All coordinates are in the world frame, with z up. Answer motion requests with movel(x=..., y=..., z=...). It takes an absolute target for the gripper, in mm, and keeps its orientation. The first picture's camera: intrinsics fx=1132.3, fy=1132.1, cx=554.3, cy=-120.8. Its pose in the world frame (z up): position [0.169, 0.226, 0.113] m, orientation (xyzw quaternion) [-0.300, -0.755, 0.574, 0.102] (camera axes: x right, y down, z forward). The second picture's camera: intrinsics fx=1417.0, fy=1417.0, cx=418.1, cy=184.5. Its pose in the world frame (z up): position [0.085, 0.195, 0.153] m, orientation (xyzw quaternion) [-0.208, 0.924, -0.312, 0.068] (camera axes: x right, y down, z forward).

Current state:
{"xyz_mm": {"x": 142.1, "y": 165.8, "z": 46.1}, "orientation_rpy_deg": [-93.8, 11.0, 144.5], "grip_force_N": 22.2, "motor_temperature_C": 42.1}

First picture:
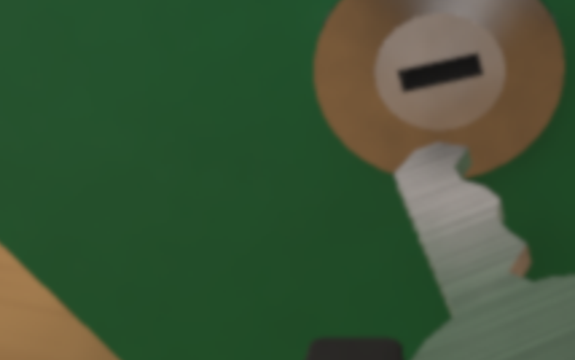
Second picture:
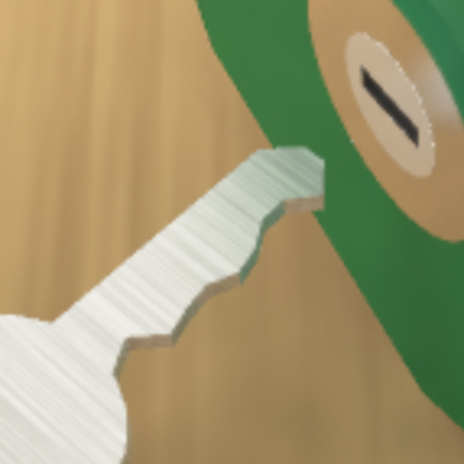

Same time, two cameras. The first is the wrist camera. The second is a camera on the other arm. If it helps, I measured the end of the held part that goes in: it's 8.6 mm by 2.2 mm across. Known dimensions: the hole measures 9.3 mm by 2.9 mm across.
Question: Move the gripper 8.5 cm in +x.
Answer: movel(x=227.1, y=165.8, z=46.1)

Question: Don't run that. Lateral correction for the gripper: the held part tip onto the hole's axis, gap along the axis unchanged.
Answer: movel(x=139.8, y=167.1, z=52.1)
